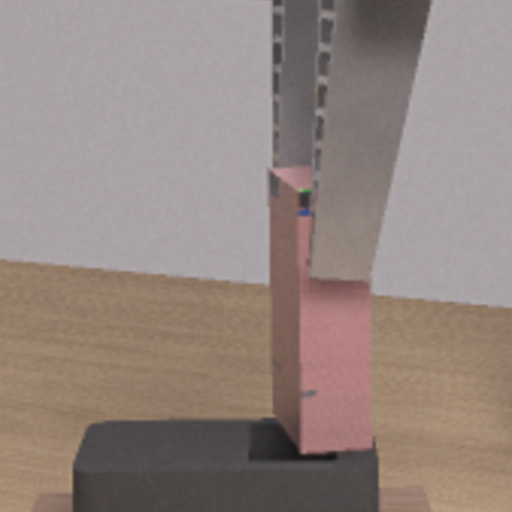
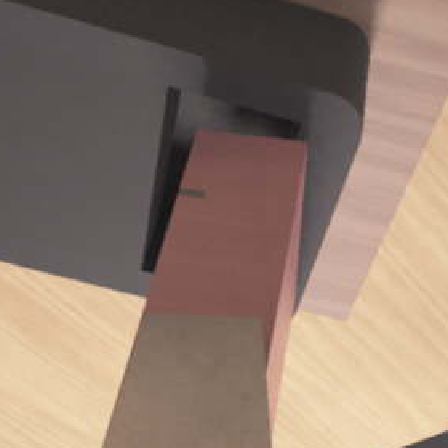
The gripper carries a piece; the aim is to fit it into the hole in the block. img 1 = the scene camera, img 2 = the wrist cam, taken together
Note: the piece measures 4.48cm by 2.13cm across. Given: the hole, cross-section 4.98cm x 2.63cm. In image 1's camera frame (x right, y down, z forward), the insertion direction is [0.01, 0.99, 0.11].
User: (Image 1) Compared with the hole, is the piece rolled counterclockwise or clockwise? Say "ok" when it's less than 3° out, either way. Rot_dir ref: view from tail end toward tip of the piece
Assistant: Counterclockwise

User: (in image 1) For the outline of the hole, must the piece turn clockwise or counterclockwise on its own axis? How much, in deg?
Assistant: Clockwise, 11°

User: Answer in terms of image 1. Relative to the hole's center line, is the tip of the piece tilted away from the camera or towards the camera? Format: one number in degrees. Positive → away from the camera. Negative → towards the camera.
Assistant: 3

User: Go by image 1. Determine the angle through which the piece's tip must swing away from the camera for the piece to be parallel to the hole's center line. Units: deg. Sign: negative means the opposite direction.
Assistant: -3

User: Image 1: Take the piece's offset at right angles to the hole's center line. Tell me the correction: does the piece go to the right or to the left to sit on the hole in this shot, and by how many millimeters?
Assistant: To the left, 8.8 millimeters

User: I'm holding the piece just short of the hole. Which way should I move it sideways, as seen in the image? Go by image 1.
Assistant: Left.
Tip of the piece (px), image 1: (320, 430)
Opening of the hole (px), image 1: (292, 441)
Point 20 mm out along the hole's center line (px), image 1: (291, 377)
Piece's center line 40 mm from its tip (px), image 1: (318, 303)
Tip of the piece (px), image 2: (251, 222)
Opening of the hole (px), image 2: (212, 204)
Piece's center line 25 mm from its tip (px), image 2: (231, 310)
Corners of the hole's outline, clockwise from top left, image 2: (168, 85), (301, 123), (248, 298), (140, 270)
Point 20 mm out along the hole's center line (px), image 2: (196, 267)
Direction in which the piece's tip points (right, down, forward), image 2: [0.14, -0.81, 0.57]
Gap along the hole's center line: 3.1 mm
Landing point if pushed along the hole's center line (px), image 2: (253, 213)
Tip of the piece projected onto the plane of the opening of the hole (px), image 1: (320, 440)

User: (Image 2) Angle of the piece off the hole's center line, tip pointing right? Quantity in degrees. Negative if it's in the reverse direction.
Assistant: 0
